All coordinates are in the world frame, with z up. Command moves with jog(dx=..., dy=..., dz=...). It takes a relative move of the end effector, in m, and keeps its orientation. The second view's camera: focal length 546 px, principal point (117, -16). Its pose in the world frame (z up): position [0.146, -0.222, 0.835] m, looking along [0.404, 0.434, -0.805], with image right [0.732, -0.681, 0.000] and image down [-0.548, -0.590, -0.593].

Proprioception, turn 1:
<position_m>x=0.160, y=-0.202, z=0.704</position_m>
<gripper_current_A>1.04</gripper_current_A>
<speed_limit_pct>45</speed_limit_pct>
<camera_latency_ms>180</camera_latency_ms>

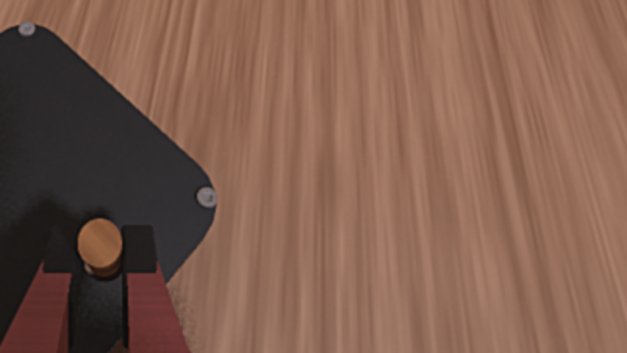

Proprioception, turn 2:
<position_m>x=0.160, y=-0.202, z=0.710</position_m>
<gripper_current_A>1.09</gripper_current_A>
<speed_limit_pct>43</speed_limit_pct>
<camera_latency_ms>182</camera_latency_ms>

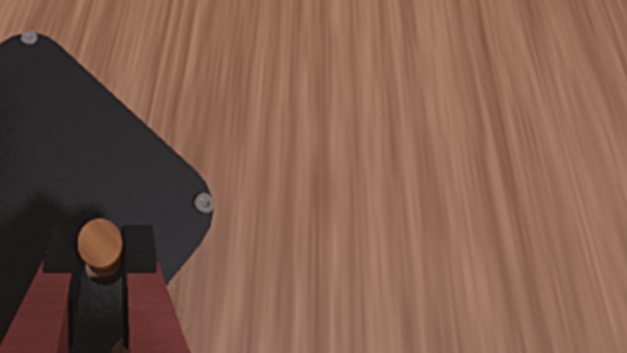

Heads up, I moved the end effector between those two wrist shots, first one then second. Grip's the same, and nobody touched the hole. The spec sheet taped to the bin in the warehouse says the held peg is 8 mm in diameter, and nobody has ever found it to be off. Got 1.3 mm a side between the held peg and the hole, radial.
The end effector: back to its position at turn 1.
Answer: jog(dx=0.000, dy=0.000, dz=-0.006)
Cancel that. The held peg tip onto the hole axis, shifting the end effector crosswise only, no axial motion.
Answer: jog(dx=0.001, dy=0.001, dz=0.000)
